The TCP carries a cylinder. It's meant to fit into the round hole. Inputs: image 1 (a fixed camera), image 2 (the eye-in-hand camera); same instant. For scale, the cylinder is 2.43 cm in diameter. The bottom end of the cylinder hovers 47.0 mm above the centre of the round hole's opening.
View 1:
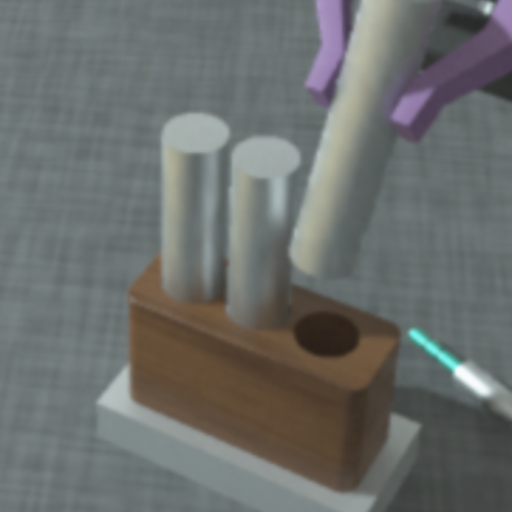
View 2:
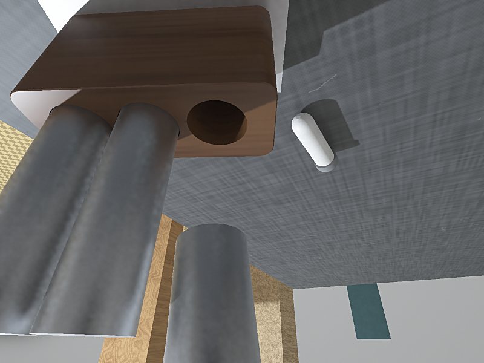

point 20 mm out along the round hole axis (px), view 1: [330, 296]

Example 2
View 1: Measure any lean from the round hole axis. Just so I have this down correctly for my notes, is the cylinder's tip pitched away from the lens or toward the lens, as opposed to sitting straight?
Toward

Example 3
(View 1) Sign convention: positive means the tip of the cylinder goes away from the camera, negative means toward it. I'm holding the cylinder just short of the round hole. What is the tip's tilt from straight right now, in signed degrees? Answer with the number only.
-6.6

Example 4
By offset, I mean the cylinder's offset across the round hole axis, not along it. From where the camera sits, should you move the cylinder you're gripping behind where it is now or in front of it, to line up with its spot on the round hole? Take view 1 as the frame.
Behind

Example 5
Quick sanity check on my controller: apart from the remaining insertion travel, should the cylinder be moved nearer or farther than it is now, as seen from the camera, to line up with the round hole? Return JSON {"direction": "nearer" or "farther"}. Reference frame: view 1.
{"direction": "farther"}
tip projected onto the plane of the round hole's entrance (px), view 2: [220, 141]
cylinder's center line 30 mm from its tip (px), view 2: [212, 343]
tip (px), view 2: [212, 243]
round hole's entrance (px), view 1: [326, 334]
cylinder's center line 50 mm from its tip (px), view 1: [357, 144]
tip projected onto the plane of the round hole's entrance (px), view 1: [315, 351]
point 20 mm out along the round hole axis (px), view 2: [213, 163]
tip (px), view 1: [322, 258]
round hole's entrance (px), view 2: [217, 124]

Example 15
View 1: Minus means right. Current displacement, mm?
3.7 mm

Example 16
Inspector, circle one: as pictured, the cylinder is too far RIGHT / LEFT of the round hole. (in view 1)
Left
